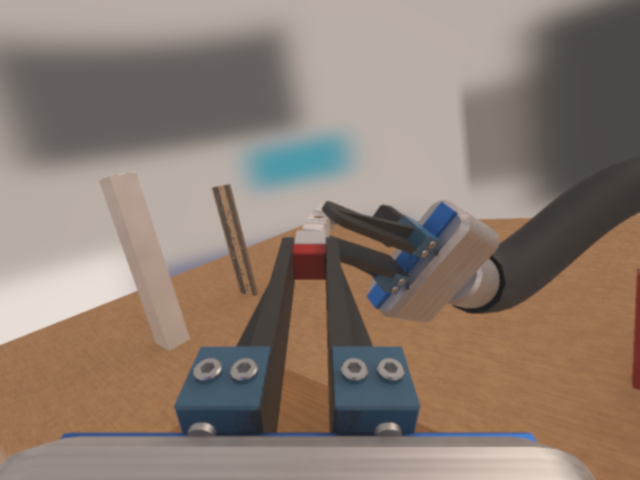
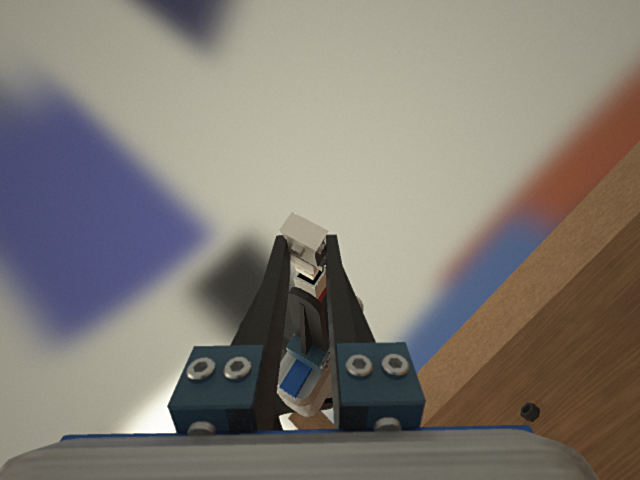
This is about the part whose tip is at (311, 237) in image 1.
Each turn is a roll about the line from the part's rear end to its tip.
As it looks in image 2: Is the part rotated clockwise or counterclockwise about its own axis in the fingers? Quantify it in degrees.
Clockwise, 31°
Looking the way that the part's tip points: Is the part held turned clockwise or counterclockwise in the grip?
Clockwise
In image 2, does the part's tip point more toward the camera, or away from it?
Away
